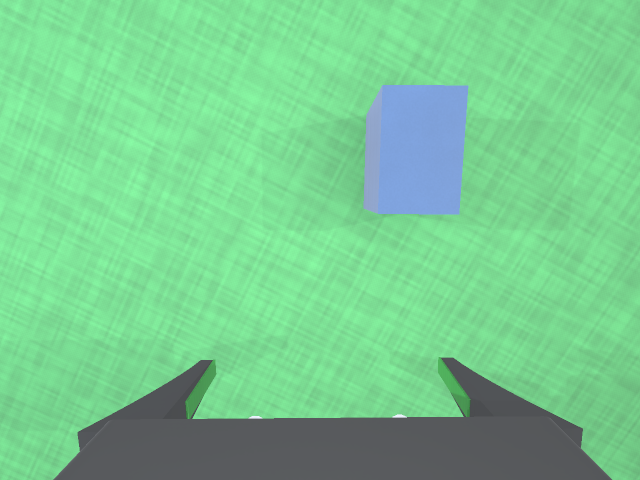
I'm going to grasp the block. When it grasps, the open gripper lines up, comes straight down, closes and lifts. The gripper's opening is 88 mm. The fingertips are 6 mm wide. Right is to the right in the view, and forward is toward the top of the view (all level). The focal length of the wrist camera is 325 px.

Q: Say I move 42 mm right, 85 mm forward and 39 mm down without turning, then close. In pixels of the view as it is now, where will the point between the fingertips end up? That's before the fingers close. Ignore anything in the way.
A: (413, 157)

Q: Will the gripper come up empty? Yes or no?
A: No

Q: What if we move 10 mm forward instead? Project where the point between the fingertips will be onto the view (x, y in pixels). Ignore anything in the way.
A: (326, 340)

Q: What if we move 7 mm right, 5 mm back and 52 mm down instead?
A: (337, 325)

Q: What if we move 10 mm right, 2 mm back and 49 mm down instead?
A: (343, 321)

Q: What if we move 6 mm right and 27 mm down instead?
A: (338, 336)
